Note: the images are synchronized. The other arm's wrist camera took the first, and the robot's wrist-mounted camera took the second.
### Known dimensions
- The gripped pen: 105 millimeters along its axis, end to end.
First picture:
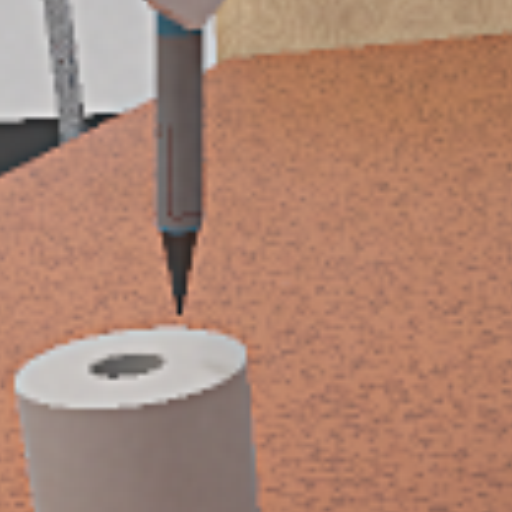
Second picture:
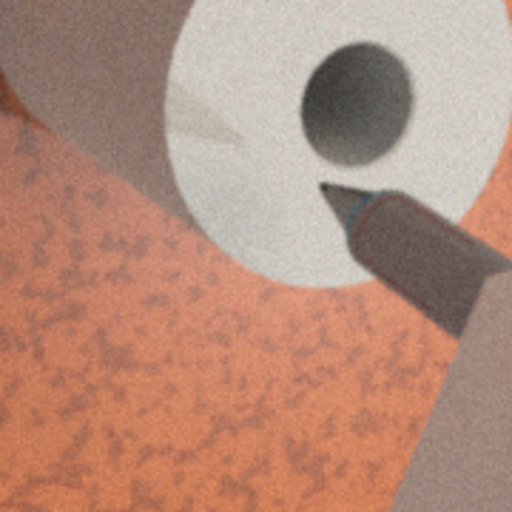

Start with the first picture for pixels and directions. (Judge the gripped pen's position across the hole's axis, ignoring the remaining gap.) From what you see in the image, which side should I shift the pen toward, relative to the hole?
The left
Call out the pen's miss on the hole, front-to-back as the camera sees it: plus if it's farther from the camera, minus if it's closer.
+1.0 mm
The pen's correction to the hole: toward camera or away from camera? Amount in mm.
Toward camera, 1.0 mm.
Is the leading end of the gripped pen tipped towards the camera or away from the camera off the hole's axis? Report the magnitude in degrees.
away, 5°
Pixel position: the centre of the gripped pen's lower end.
(179, 314)
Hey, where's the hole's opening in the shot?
(127, 363)
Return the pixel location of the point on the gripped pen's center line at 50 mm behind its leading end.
(179, 84)
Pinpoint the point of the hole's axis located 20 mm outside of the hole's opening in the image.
(117, 277)
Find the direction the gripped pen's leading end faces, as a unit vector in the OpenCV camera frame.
[0.06, 0.87, 0.49]
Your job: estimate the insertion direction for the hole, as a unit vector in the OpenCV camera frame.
[0.15, 0.90, 0.41]
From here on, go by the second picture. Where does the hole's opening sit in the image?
(359, 106)
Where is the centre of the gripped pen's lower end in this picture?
(321, 185)
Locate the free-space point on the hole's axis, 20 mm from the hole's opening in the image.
(439, 144)
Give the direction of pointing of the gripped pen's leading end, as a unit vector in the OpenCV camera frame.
[-0.48, -0.32, 0.81]
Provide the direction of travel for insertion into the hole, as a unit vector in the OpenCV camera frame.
[-0.58, -0.33, 0.74]
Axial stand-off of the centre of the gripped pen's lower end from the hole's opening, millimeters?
9.8 mm
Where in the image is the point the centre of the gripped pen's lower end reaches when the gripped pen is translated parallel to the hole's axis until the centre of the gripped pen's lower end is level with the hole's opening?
(286, 165)
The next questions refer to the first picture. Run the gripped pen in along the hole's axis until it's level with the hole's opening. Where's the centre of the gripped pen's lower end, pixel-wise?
(183, 355)
